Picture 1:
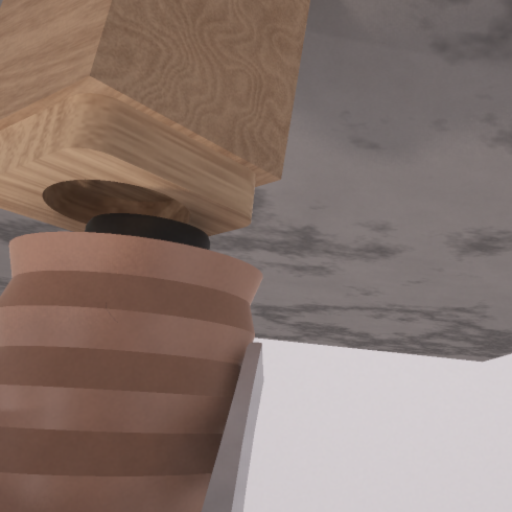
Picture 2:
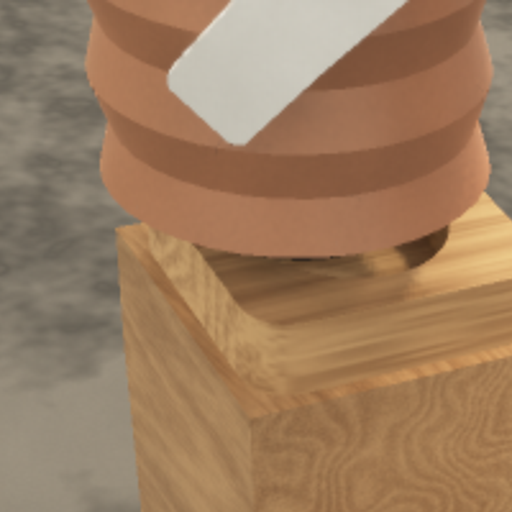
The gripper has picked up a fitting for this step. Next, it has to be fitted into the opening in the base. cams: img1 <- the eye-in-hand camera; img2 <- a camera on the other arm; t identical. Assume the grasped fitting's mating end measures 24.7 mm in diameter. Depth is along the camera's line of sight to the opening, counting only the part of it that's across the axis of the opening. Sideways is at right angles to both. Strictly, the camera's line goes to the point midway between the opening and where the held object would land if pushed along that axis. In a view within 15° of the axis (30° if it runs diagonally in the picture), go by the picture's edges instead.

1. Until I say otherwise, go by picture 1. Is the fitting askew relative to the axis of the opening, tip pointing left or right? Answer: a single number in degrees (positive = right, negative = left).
1
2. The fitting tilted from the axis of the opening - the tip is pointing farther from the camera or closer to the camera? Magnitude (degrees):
5° closer
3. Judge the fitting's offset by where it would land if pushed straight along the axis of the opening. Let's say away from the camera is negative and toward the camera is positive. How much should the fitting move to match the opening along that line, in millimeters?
+2.5 mm
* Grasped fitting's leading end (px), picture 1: [151, 230]
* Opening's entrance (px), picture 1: [119, 208]
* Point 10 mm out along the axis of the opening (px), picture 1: [110, 254]
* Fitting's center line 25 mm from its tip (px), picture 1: [128, 349]
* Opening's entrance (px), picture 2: [344, 217]
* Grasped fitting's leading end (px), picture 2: [301, 214]
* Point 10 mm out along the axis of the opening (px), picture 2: [347, 149]
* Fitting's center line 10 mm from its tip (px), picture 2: [297, 141]
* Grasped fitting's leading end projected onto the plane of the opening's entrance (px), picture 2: [300, 233]
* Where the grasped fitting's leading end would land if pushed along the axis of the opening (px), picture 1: [153, 218]
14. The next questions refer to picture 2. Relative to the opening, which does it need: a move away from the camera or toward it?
away
